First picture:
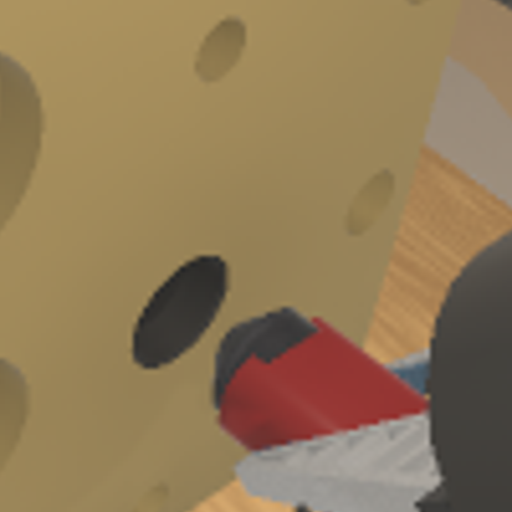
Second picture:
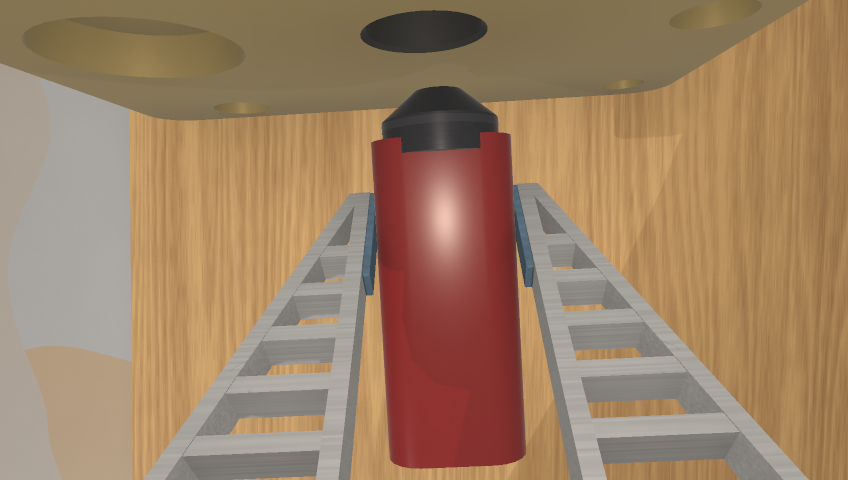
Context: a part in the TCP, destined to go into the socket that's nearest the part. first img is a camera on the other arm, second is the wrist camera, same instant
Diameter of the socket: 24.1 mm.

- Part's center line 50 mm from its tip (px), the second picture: [451, 332]
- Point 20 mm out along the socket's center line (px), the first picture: [257, 372]
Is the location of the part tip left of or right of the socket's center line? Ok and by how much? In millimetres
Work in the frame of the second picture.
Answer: Right, 2.2 mm
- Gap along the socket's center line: 11.9 mm
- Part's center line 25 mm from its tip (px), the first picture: [332, 421]
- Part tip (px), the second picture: [438, 91]
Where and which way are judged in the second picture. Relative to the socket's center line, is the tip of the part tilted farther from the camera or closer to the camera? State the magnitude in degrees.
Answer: 0°
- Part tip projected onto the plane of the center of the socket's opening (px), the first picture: [189, 308]
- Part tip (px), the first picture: [233, 342]
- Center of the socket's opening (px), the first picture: [181, 312]
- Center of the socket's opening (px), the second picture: [424, 34]
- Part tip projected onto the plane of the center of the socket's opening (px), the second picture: [434, 33]
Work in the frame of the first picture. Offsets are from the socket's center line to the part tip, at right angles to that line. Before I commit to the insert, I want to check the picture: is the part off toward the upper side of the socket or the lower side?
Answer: It's off toward the upper side in the picture.
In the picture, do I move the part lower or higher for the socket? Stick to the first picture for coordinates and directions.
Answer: Move it lower in the picture.
